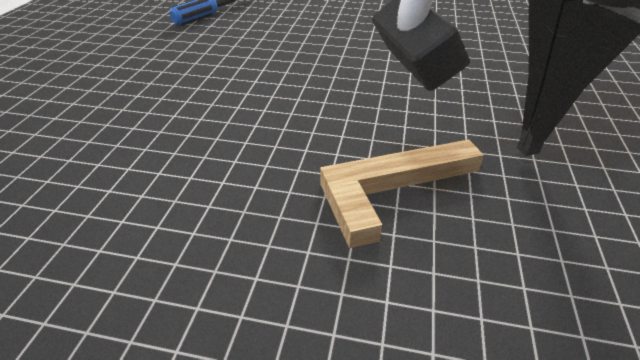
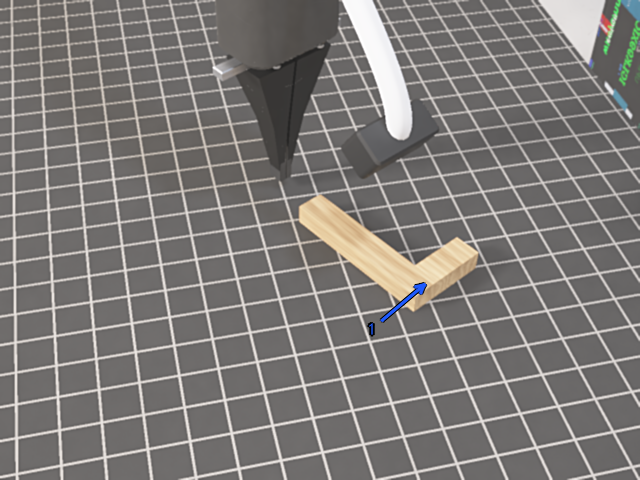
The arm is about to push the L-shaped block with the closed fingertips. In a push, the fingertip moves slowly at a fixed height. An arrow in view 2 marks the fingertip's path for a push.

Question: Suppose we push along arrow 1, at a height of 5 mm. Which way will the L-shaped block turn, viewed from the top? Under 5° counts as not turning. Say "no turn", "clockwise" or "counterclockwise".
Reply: counterclockwise
